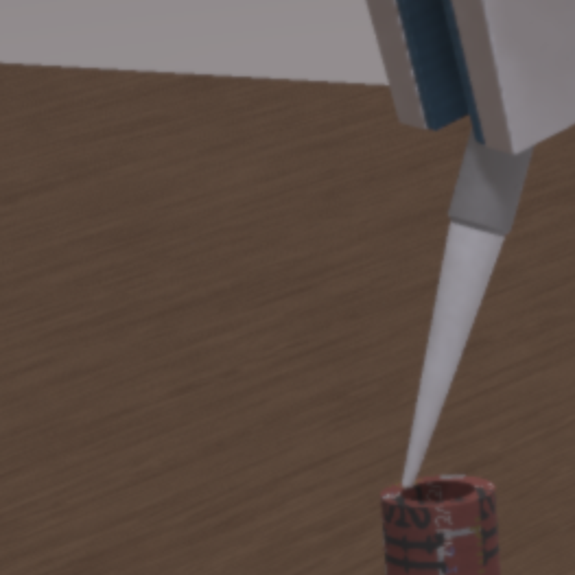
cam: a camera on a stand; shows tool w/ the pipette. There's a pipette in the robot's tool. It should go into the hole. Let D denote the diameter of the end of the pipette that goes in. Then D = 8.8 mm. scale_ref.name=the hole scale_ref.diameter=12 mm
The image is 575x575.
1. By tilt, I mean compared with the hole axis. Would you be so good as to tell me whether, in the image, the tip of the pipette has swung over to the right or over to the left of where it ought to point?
It has swung 19° over to the left.

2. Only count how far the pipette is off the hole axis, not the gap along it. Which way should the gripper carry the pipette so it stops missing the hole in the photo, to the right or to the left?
It should carry it to the right.

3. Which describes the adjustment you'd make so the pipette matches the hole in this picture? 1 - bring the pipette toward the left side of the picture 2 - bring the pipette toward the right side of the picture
2

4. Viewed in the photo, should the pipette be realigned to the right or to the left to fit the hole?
Right

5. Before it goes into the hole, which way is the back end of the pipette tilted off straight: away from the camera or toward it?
The back end is tilted 10° away from the camera.

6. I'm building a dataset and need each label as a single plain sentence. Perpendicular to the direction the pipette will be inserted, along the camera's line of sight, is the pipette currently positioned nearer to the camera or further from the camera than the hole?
It is positioned nearer to the camera.

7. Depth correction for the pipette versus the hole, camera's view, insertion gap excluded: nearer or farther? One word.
farther
